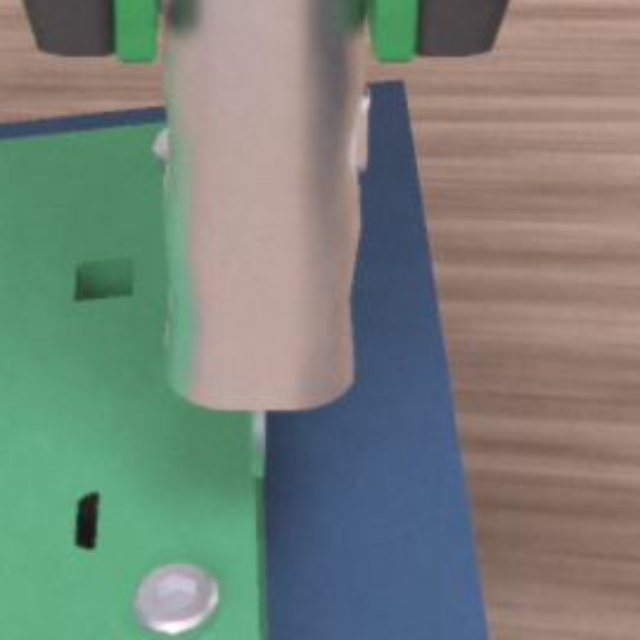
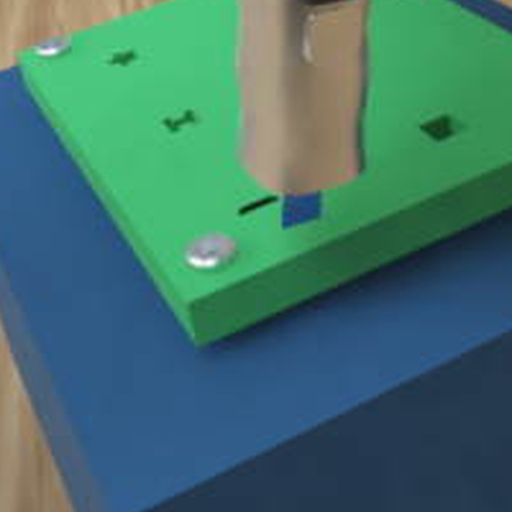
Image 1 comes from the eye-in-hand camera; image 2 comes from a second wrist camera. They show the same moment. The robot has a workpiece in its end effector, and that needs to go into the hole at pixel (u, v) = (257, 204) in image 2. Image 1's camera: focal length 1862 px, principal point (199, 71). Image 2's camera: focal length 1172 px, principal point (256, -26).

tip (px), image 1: (256, 457)
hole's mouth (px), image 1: (86, 521)
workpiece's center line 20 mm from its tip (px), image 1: (260, 212)
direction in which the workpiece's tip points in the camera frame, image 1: [0.00, 0.90, 0.44]
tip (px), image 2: (299, 221)
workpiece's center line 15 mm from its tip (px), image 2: (302, 107)
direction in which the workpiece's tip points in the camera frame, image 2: [0.00, 0.90, 0.44]
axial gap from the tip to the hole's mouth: 5 mm
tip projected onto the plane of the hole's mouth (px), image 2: (306, 254)
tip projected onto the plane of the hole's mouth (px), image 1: (264, 501)
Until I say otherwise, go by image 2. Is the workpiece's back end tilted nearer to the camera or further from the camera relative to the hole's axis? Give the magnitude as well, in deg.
5° nearer
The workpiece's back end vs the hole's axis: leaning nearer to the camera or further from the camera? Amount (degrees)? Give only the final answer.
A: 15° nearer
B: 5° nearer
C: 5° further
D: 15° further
B
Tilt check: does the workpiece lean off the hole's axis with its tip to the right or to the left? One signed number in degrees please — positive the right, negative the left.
-10
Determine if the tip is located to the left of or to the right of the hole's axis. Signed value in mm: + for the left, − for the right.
-4
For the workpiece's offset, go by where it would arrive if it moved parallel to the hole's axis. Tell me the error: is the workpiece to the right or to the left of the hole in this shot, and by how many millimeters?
To the right, 4 millimeters
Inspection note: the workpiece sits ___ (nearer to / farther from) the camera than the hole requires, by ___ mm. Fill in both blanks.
Nearer to, 12 mm
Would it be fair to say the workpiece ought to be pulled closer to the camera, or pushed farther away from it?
pushed
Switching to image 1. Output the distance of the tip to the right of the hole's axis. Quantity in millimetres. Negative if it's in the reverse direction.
+13
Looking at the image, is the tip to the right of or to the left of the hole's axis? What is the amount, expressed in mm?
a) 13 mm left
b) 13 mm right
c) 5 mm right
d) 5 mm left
b
